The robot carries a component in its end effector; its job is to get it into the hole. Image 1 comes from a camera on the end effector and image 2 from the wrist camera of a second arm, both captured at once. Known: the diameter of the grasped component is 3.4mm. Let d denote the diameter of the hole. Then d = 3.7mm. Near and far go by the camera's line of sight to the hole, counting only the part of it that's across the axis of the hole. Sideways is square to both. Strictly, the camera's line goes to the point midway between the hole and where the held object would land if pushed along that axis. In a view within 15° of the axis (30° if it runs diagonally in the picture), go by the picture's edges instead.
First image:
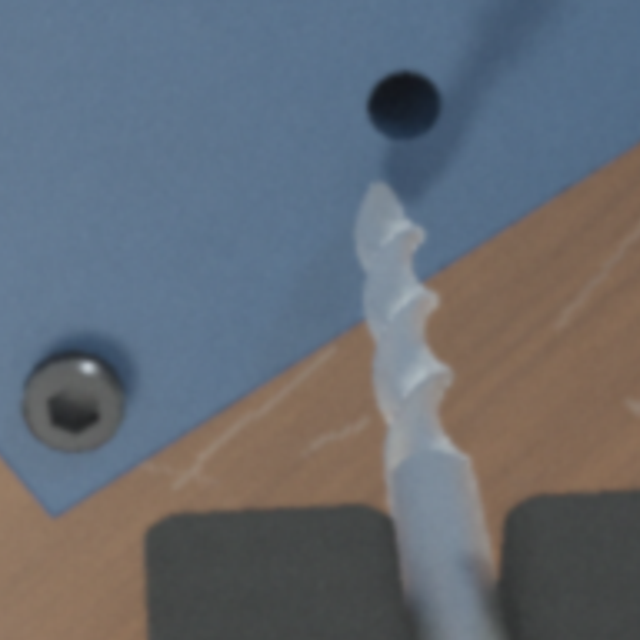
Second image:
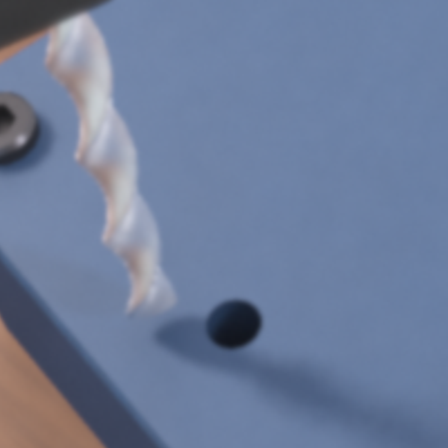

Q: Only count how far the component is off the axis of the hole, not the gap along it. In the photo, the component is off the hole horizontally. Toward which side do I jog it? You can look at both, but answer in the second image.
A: The right side
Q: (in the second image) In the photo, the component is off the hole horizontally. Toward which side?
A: The left side
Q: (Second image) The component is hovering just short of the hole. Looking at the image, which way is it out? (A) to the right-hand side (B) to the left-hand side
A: B
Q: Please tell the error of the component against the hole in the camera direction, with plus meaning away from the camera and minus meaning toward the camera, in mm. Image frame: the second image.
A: +2 mm
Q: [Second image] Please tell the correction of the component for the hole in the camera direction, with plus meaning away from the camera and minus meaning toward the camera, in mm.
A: -2 mm
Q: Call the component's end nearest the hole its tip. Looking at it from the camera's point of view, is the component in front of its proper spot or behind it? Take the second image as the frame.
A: behind
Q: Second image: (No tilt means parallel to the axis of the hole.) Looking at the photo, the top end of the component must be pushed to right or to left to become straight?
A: left
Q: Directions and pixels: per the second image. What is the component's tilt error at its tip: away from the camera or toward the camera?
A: The tip is off by 2° toward the camera.
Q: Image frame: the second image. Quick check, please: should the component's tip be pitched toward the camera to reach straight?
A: No
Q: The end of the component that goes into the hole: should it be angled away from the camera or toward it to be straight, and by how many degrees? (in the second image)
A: Away from the camera, 2°
